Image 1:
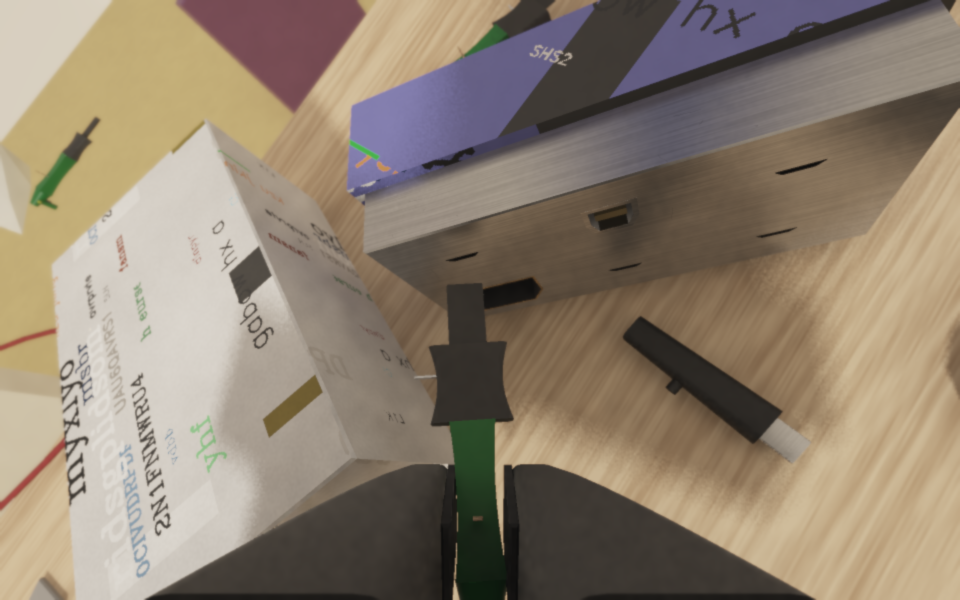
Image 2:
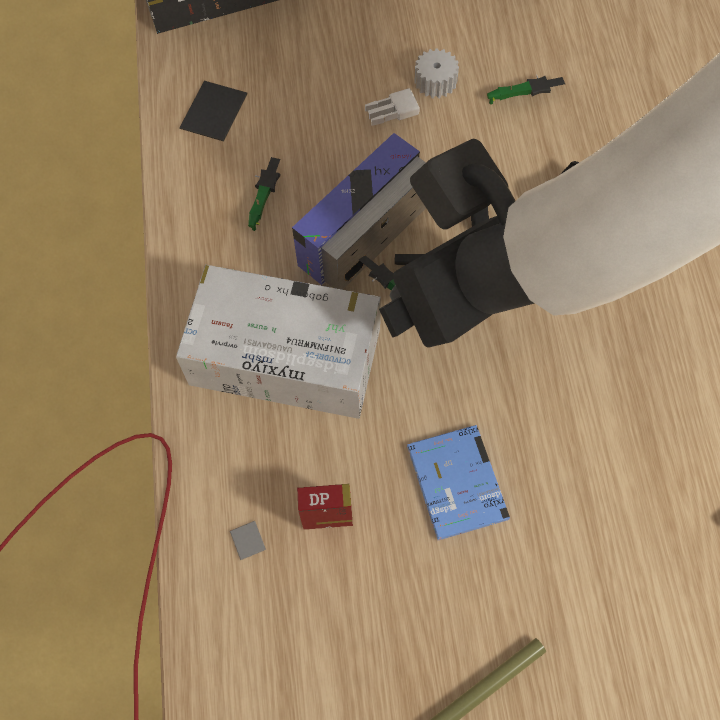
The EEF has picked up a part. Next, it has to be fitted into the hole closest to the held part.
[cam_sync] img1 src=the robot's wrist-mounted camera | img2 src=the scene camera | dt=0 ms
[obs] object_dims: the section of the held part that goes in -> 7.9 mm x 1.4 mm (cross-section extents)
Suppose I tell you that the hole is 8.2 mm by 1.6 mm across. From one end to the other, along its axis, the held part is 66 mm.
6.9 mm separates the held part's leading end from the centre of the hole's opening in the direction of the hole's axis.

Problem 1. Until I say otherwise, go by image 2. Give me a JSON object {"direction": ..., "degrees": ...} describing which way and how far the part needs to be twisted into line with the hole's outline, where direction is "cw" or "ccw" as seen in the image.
{"direction": "ccw", "degrees": 23}
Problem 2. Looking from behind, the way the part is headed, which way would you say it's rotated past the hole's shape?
Clockwise.
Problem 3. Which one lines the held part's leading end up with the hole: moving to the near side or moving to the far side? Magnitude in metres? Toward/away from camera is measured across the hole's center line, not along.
0.0001 m to the far side
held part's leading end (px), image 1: (464, 284)
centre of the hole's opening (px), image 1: (462, 257)
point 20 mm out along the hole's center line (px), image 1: (468, 341)
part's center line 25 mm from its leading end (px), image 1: (471, 398)
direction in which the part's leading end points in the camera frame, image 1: [-0.07, -0.92, 0.38]
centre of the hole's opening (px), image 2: (354, 252)
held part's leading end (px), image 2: (361, 258)
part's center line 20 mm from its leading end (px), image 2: (381, 274)
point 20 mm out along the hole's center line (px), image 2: (374, 268)
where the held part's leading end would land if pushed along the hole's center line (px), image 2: (354, 252)
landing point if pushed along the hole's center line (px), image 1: (462, 257)
